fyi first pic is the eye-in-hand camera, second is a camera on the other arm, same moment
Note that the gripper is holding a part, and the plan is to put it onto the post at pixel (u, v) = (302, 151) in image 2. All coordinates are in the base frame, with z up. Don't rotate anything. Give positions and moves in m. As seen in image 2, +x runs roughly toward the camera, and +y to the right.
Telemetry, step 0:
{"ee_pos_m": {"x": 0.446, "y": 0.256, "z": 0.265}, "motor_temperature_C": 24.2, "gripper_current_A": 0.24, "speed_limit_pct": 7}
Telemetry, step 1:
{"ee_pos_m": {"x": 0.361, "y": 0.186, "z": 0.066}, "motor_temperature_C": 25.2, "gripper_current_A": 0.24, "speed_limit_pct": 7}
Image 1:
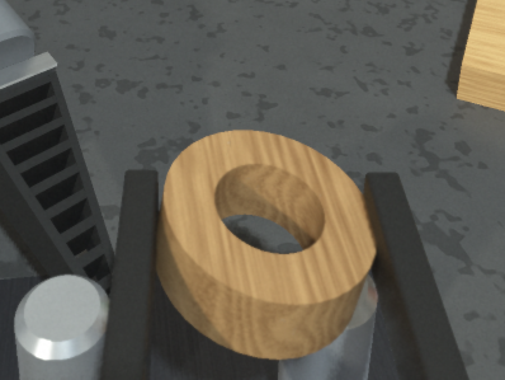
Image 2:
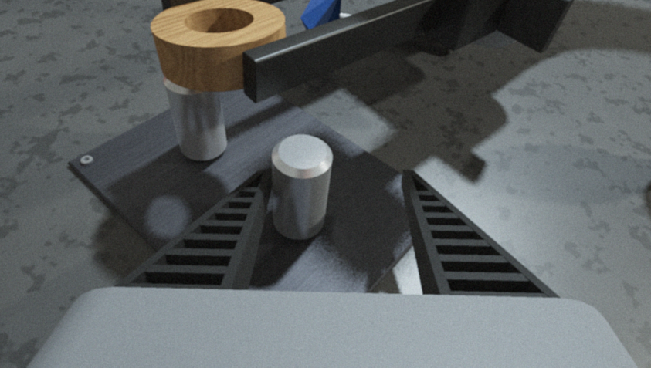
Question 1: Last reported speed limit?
7%

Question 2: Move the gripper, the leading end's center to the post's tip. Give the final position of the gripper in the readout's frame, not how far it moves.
{"x": 0.390, "y": 0.210, "z": 0.055}

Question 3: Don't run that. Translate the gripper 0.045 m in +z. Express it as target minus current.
{"x": 0.000, "y": 0.000, "z": 0.045}

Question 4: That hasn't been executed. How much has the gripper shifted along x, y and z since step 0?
{"x": -0.085, "y": -0.070, "z": -0.199}
